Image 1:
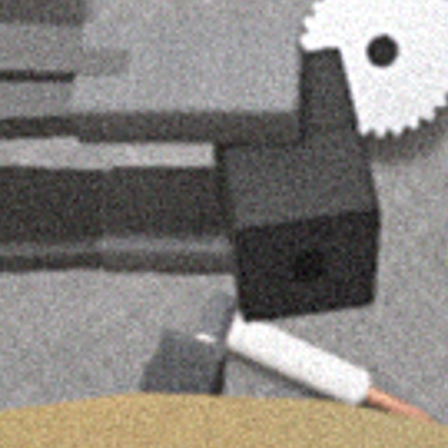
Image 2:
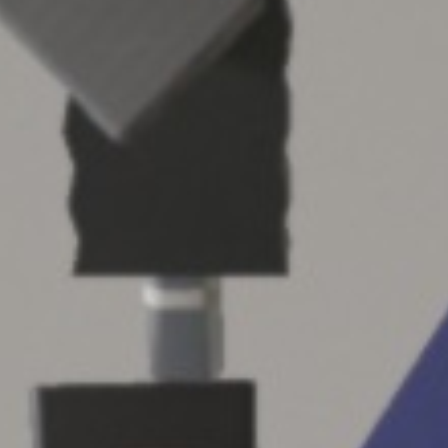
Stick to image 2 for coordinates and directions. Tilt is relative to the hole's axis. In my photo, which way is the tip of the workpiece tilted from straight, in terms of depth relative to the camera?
Away from the camera

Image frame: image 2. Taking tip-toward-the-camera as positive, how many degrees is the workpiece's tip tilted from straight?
-27 degrees

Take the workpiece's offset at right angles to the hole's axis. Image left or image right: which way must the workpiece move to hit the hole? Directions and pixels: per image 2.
Image left

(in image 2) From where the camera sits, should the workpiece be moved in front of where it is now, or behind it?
behind

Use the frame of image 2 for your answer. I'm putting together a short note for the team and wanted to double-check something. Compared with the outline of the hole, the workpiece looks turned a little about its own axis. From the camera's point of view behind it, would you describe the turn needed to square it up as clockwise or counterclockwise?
Counterclockwise

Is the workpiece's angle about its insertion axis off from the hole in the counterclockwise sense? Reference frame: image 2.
No.

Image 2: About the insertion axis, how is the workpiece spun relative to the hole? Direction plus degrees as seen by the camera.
CW 5°
